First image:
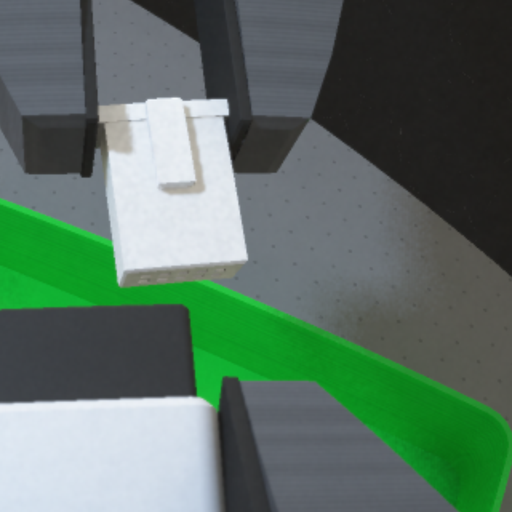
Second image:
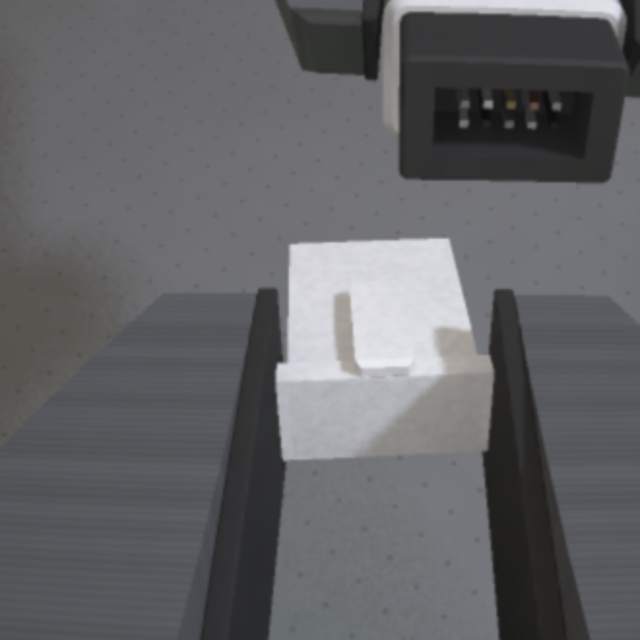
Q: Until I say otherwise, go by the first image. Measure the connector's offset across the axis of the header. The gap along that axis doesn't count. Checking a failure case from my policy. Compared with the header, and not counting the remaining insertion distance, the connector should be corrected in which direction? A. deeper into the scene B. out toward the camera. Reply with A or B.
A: B

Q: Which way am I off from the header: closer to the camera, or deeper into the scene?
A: Deeper into the scene.

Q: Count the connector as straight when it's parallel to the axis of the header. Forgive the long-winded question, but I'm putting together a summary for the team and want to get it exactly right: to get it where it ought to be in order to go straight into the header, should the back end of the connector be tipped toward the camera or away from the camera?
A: Away

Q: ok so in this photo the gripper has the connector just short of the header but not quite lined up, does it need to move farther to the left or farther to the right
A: farther to the left

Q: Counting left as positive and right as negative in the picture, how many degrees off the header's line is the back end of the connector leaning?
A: 3°
